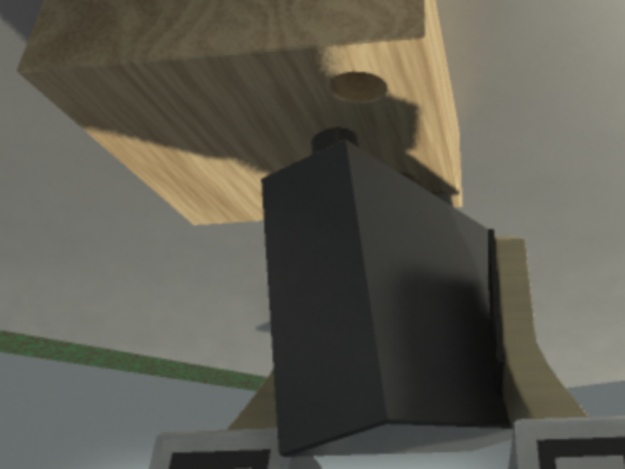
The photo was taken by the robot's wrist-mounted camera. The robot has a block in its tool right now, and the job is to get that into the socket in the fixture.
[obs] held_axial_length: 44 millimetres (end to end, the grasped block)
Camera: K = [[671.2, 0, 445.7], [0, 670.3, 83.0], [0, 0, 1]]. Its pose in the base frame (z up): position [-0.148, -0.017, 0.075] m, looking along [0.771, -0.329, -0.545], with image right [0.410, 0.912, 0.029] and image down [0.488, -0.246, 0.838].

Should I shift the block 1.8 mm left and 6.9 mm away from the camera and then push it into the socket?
No. That move goes the wrong way. Tilt the block's back end 10° left and 2° away from the camera, pivoting on its leading end. Turn it 21° clockwise, as seen from its back end. Move the block 1.8 mm left and 6.9 mm toward the camera. Then push it straight in.
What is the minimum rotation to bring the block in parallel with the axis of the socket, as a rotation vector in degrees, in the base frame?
[10, -3, 0]
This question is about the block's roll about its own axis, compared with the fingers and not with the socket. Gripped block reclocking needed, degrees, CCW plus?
-25°
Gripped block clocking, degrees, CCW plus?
+25°
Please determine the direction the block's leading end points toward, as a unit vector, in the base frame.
[-0.06, -0.17, -0.98]
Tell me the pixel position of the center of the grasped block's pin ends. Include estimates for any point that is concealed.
(389, 171)
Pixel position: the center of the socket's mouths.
(379, 140)
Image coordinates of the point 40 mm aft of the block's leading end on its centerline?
(433, 409)
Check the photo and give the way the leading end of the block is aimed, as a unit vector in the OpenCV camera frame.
[-0.21, -0.81, 0.55]
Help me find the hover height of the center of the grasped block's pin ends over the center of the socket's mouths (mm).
2.5 mm
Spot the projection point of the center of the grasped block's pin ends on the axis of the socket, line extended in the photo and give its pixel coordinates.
(379, 153)
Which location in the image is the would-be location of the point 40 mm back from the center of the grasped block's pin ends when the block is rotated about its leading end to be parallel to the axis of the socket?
(384, 416)
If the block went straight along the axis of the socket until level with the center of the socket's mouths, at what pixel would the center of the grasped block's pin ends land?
(389, 159)
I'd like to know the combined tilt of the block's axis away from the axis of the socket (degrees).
11°
